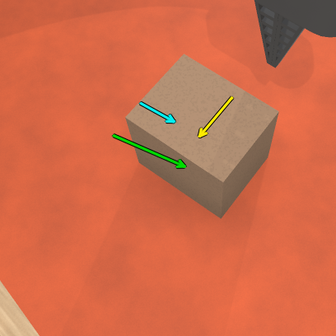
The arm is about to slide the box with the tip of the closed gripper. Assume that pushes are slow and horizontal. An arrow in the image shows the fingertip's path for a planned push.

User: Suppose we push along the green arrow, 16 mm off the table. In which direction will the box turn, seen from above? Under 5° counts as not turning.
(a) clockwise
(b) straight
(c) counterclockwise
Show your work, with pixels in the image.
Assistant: The push goes from (113, 135) to (184, 166).
In the image, it goes mostly right.
The center of mass is at (203, 139). Projected to the push's height, it's at (203, 151).
The push's line passes below the center of mass.
Pushing right, below the center of mass, turns it counterclockwise.
Answer: c
